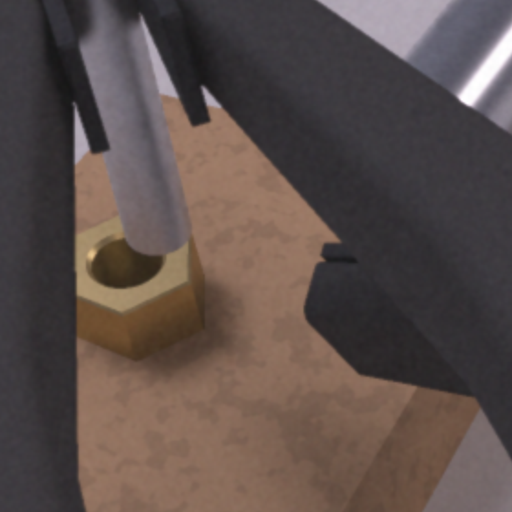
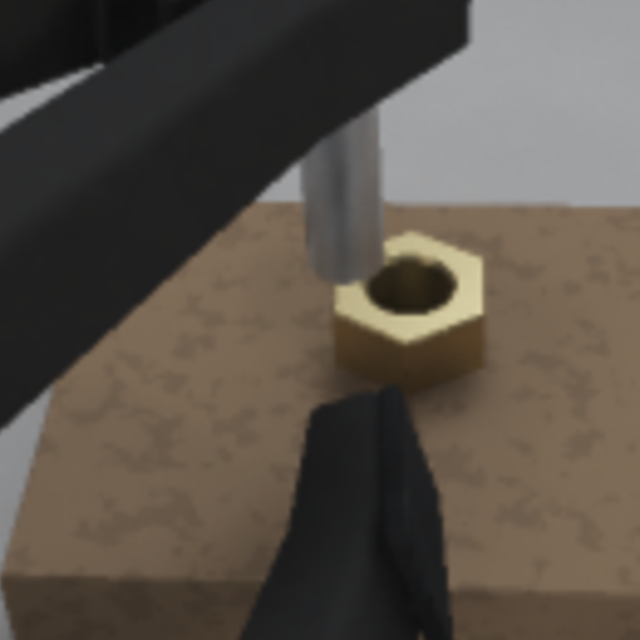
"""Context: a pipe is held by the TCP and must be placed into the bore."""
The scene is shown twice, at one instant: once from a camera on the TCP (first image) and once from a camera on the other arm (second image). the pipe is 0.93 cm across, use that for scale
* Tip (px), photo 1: [158, 230]
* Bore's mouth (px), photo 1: [125, 259]
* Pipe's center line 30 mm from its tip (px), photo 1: [113, 59]
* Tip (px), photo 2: [346, 257]
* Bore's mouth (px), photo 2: [409, 284]
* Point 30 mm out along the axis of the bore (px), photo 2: [408, 97]
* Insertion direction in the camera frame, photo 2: [0.03, 0.79, 0.61]
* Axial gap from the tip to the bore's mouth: 17 mm
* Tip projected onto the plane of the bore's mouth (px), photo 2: [350, 360]
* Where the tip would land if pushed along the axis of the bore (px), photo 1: [185, 321]

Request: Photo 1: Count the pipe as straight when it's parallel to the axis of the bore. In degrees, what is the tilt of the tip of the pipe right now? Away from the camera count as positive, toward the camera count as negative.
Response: +3°

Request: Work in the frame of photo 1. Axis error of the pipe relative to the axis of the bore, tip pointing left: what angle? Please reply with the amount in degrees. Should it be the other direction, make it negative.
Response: 1

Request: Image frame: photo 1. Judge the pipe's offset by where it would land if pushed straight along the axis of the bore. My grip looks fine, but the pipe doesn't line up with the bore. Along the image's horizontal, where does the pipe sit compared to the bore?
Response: To the right of it.

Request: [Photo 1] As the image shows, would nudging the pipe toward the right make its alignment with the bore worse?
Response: Yes

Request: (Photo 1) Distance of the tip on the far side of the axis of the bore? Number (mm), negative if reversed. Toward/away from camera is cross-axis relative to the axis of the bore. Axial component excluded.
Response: -15

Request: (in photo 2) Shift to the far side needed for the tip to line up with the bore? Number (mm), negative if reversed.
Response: 14

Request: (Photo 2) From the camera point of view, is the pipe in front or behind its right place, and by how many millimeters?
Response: In front, 14 mm
